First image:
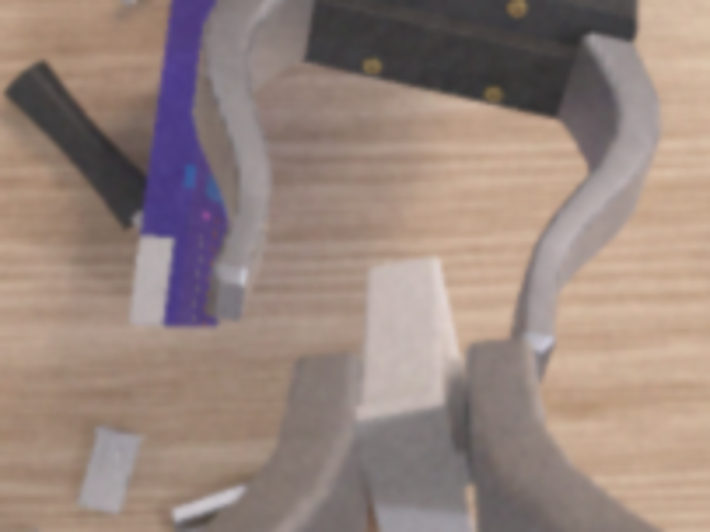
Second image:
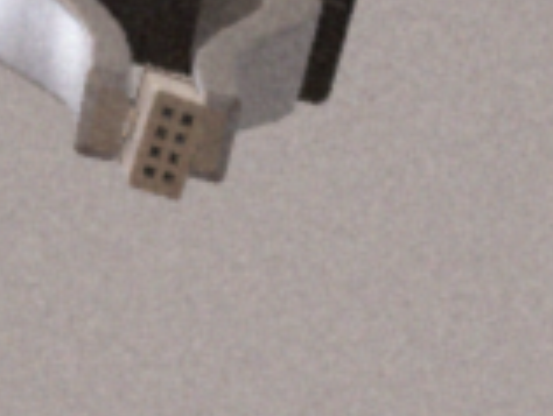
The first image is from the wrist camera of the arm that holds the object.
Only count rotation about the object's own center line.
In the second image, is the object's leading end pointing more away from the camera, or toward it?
toward

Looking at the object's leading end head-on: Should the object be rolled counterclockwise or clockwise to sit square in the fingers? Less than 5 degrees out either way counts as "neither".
counterclockwise

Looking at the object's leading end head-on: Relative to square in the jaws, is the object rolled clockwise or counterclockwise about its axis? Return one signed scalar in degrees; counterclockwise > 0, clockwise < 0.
-6.5

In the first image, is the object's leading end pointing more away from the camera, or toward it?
away

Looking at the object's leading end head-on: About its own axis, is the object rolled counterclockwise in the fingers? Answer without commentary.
no
